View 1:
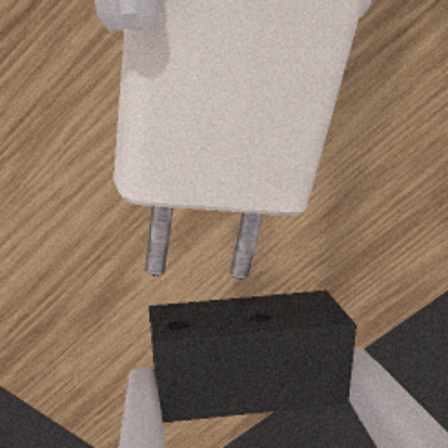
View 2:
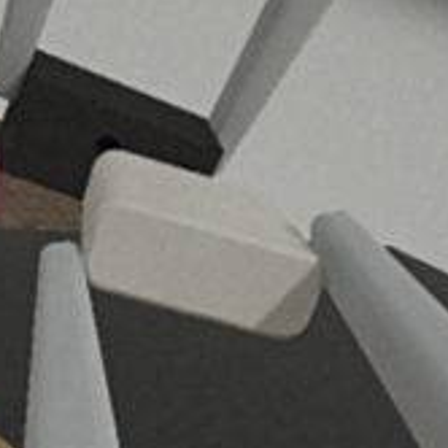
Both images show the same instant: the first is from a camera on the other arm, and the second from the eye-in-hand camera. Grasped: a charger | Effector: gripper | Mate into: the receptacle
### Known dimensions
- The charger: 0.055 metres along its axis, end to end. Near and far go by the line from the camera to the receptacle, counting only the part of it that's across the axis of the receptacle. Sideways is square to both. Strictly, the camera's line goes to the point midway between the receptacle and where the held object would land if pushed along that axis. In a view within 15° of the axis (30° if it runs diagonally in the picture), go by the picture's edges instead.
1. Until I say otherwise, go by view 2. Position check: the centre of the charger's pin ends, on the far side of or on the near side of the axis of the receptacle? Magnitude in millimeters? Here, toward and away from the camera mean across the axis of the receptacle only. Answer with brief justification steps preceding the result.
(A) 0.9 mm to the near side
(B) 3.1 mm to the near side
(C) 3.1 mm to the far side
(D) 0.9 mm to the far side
View 2: tip at (176, 189), receptacle at (146, 161)
View 1: tip at (197, 274), receptacle at (219, 321)
Let g be the gap along the axis, d the offset away from view 2's camera, and s the offset to the right in view 2
s ≈ 3.7 mm
In view 2 it looks 7.7 mm out along the axis: 0.43 g + 0.9 d - 0.02 s = 7.7
In view 1 it looks 10.2 mm out along the axis: 0.92 g + 0.23 d - 0.31 s = 10.2
Solving: g = 11.6 mm, d = 3.1 mm
Final answer: C
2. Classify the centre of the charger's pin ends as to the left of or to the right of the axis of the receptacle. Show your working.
Tip at (176, 189), receptacle at (146, 161)
Gap along the axis ≈ 11.6 mm
Pushed straight in, it lands at (166, 166)
Its miss has a component of 17.1 px right
Scale that way ≈ 4.58 px/mm
Offset = 17.1 / 4.58 = 3.7 mm
Final answer: right
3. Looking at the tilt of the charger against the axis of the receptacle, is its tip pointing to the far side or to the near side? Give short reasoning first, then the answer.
Tip at (176, 189)
50 mm back along its center line: (200, 262)
If it were straight, that would be at (229, 320)
The difference has a component of 59.3 px to the near side
At about 5.0 px/mm, that's 59.3 / 5.0 = 11.9 mm
Its rear end leans asin(11.9 / 50) = 14° that way, so its tip points to the far side
Final answer: far side
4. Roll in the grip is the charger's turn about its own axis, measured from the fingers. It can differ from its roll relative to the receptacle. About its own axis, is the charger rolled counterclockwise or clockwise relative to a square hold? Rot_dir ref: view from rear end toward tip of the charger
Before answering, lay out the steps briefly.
Across its tip, its midline runs from (123, 173) to (227, 204)
Square in the fingers, that would run from (121, 194) to (231, 184)
So it's rolled about 22° clockwise
Final answer: clockwise
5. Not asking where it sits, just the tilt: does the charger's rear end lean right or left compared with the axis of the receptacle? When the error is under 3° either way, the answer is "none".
none
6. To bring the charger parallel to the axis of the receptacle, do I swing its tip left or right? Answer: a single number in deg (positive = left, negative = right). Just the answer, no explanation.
1
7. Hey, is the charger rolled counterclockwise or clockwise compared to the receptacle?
counterclockwise
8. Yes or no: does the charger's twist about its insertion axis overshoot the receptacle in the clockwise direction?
No
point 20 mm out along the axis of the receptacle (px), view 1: (217, 232)
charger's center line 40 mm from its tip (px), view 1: (234, 62)
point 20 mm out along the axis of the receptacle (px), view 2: (161, 202)
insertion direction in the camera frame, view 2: [-0.13, -0.60, 0.79]
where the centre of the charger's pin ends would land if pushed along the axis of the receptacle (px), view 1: (199, 324)
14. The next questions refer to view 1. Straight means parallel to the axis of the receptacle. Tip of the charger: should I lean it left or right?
Right.
